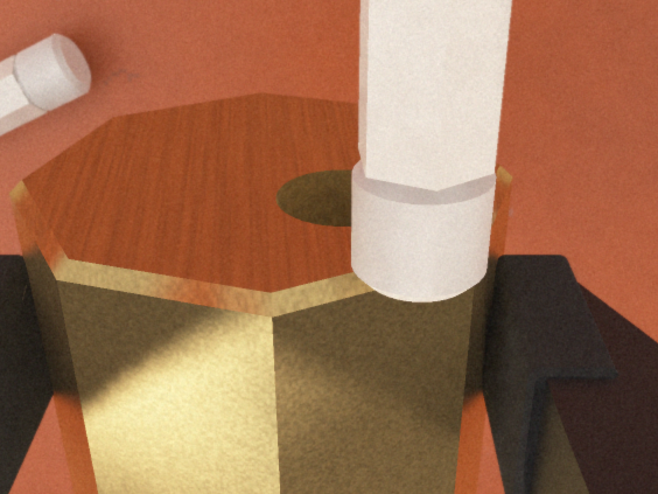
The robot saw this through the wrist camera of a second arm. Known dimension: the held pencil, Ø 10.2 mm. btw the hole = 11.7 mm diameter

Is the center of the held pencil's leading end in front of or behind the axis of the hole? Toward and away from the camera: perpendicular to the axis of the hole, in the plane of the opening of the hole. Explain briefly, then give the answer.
Leading end at (418, 274), hole at (342, 196)
Gap along the axis ≈ 0.1 mm
Pushed straight in, it lands at (418, 276)
Its miss has a component of 77.4 px toward the viewer
Scale that way ≈ 5.59 px/mm
Offset = 77.4 / 5.59 = 13.8 mm
=> in front
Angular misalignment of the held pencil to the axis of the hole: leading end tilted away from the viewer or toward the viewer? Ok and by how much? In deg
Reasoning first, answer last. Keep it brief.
If it were straight, the held pencil would be seen about 61° from end-on
It's seen about 61° from end-on
Its rear end leans 61 - 61 = 0°
=> 0 degrees
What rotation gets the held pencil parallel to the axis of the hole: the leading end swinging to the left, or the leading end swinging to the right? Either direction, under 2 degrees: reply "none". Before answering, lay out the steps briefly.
Leading end at (418, 274)
10 mm back along its center line: (425, 147)
If it were straight, that would be at (425, 147)
The difference has a component of 0.0 px to the right
At about 14.45 px/mm, that's 0.0 / 14.45 = 0.0 mm
Its rear end leans asin(0.0 / 10) = 0° that way
=> none
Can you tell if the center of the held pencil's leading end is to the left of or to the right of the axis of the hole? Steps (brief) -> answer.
Leading end at (418, 274), hole at (342, 196)
Gap along the axis ≈ 0.1 mm
Pushed straight in, it lands at (418, 276)
Its miss has a component of 77.1 px to the right
Scale that way ≈ 12.26 px/mm
Offset = 77.1 / 12.26 = 6.3 mm
=> right
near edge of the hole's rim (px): (339, 226)
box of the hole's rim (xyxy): [276, 169, 409, 226]
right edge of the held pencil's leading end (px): (472, 275)
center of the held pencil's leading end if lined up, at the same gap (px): (342, 194)
